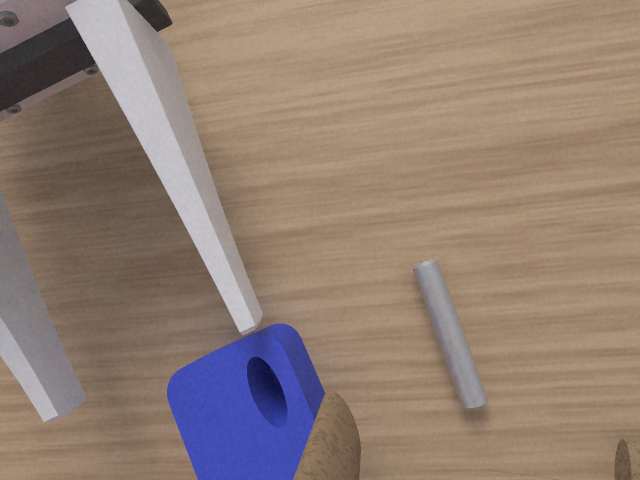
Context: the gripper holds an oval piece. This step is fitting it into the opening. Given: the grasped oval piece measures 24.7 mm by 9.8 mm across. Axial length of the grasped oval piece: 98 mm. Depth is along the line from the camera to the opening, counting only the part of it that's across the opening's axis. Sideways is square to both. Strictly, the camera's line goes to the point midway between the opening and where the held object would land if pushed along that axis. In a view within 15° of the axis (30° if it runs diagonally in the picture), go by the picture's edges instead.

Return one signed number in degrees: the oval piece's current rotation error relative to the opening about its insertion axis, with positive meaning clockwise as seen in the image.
4
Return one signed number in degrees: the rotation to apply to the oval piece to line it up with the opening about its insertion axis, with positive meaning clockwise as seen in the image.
-4
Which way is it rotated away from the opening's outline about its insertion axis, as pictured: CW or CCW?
CW
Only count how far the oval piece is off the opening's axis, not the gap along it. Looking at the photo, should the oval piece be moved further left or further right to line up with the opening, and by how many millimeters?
Further left, 28 mm
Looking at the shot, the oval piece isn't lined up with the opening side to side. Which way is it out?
Right
